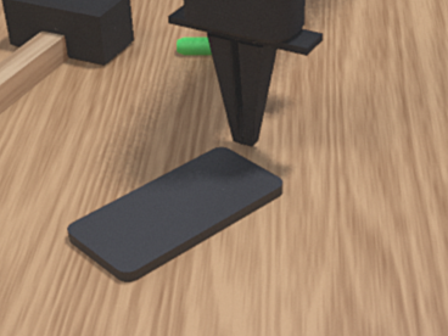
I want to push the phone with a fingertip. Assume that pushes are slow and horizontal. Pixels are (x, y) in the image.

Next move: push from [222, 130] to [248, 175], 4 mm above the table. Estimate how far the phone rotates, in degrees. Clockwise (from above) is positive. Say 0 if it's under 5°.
15
